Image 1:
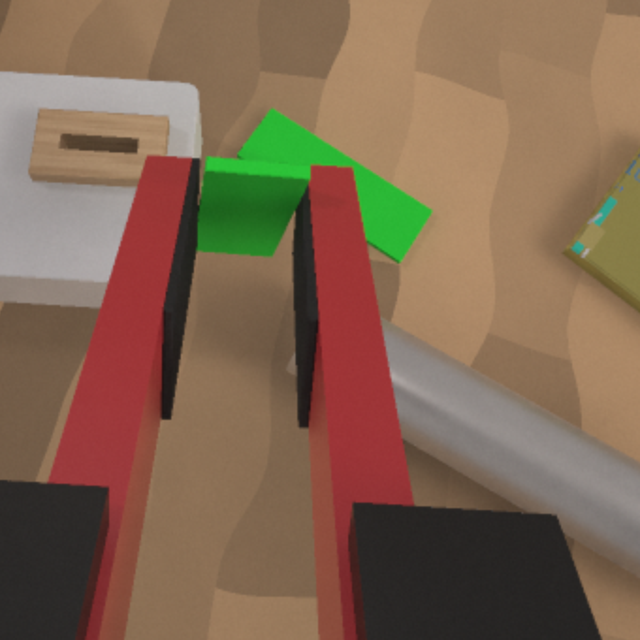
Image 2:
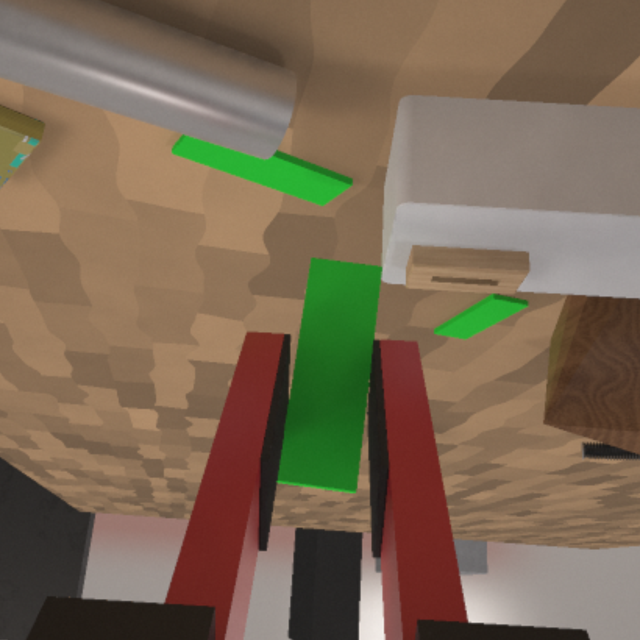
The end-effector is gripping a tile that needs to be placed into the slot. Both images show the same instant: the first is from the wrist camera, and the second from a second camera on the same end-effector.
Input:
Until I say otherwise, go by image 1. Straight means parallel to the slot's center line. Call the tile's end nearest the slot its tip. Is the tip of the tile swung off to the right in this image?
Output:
No.
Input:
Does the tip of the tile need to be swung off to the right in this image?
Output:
Yes.
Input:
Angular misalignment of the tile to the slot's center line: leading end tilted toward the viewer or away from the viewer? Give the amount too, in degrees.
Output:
Away, 1°
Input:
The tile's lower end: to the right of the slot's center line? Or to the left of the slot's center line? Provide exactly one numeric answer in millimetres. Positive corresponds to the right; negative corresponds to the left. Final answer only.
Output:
+22
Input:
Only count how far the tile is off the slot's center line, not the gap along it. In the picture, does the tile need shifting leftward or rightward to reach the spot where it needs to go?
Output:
It needs shifting leftward.
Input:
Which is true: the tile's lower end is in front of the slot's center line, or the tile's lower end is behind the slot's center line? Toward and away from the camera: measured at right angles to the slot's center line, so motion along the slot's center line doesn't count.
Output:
In front
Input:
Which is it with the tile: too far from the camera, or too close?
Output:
Too close to the camera, 30 mm.
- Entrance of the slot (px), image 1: (98, 143)
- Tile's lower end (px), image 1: (233, 248)
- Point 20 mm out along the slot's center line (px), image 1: (85, 105)
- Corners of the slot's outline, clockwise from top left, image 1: (61, 133), (139, 138), (137, 153), (58, 148)
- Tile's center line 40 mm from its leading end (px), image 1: (253, 182)
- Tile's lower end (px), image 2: (346, 263)
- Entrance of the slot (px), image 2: (465, 281)
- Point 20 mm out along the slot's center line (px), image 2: (466, 359)
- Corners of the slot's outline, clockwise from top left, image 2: (432, 276), (500, 280), (497, 285), (430, 281)
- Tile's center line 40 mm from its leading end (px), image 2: (321, 450)
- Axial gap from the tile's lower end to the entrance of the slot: 7 mm
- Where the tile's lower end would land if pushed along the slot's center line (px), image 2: (348, 233)
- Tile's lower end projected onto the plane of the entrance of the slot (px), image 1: (233, 257)
